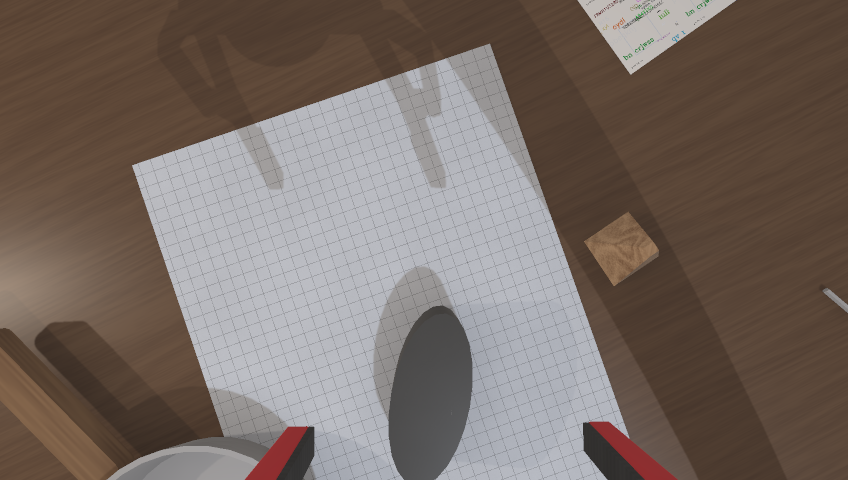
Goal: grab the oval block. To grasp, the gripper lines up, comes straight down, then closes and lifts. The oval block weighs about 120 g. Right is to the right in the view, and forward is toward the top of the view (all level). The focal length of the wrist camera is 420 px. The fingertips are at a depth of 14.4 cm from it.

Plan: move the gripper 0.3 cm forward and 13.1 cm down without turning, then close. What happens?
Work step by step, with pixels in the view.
Open fingertips: (364, 344) and (504, 342)
Their height above the table: 1.0 cm
Way in: clear.
The fingers overlap it by 2.5 cm from their tips.
Width at the pads: 4.2 cm
Once gripped, the pads press on it about 15° from head-on.
Weight: about 120 g
Center of mass: (429, 389), 2.7 cm horizontally from the middle of where it's gripped
The pads can hold that.
Answer: It's held firmly, and lifts cleanly.

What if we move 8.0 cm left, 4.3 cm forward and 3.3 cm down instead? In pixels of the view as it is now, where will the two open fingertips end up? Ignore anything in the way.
(144, 301) and (364, 299)

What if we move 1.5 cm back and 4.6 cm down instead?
(339, 428) and (543, 425)
